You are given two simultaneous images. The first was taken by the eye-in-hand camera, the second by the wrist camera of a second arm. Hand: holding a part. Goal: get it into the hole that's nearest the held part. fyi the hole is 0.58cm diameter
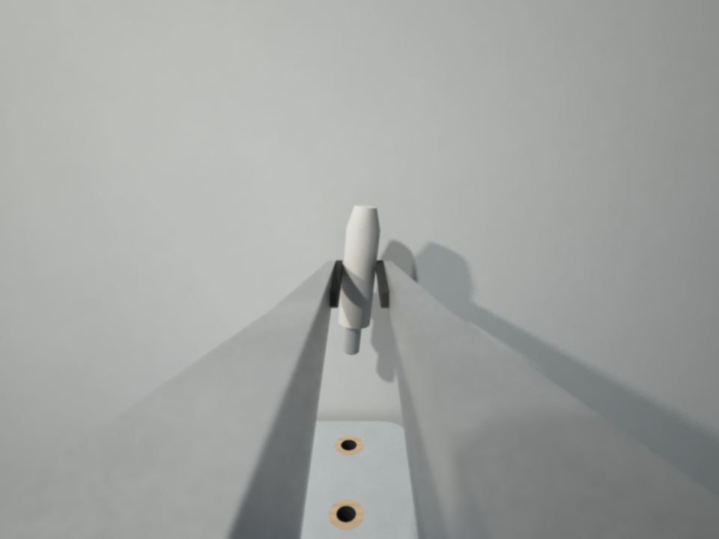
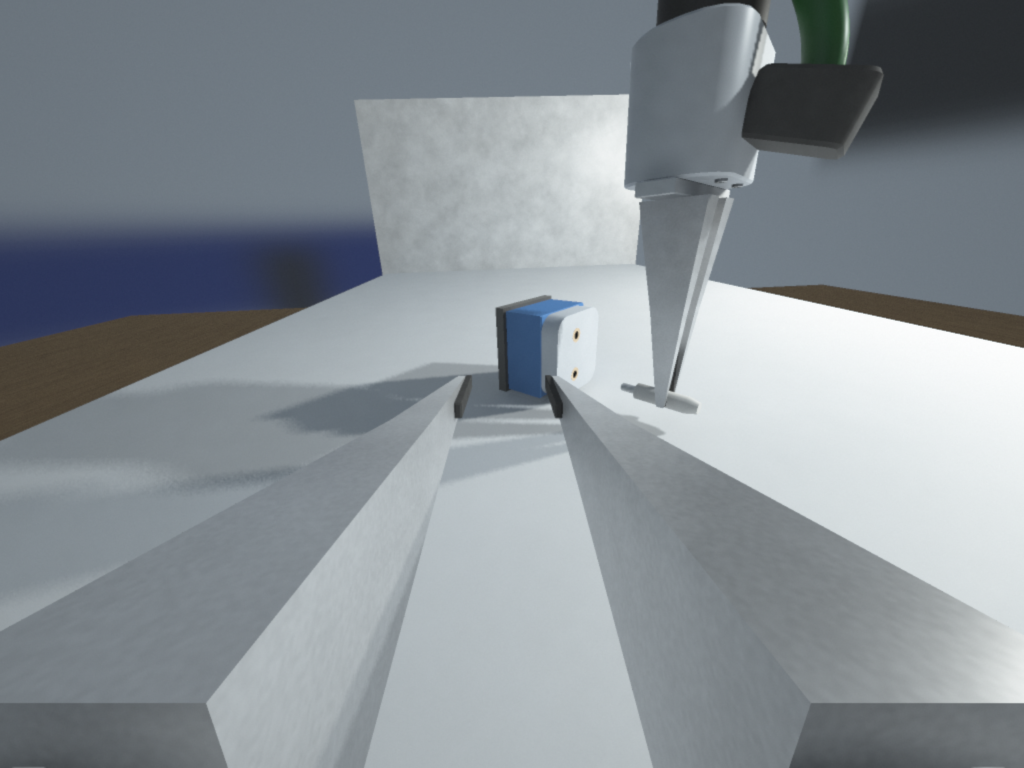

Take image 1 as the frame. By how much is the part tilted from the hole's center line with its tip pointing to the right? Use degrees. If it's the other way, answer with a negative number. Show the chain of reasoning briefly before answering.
Tip at (351, 352)
30 mm back along its center line: (359, 267)
If it were straight, that would be at (350, 266)
The difference has a component of 9.1 px to the right
At about 3.13 px/mm, that's 9.1 / 3.13 = 2.9 mm
Its back end leans asin(2.9 / 30) = 6° that way, so its tip points to the left
So: -6
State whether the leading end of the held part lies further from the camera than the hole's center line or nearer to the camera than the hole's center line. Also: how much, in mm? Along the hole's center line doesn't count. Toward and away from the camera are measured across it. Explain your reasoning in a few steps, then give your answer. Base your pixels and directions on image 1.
Image 1: tip at (351, 352), hole at (348, 445)
Image 2: tip at (621, 386), hole at (574, 374)
Let g be the gap along the axis, d the offset away from image 1's camera, and s the offset to the right in image 1
s ≈ 1.0 mm
In image 1 it looks 28.7 mm out along the axis: 0.78 g + 0.62 d = 28.7
In image 2 it looks 0.4 mm across the axis (down is positive): 0.9 d + 0.44 s = 0.4
Solving: g = 36.8 mm, d = 0.0 mm
So: 0.0 mm
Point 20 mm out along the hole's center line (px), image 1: (348, 396)
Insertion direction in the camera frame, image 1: [0.00, 0.97, 0.25]
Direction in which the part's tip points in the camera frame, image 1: [-0.10, 0.96, 0.26]
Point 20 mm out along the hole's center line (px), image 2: (599, 380)
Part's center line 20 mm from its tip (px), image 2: (650, 394)
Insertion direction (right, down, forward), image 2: [-0.76, -0.23, 0.61]
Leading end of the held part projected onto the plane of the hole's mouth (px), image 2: (574, 374)
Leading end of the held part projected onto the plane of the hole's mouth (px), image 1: (351, 445)
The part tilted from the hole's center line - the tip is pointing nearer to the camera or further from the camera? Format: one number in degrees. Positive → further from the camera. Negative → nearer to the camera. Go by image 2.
5
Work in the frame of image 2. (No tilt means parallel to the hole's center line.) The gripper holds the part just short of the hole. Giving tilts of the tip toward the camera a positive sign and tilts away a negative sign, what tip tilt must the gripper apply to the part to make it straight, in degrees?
+5°
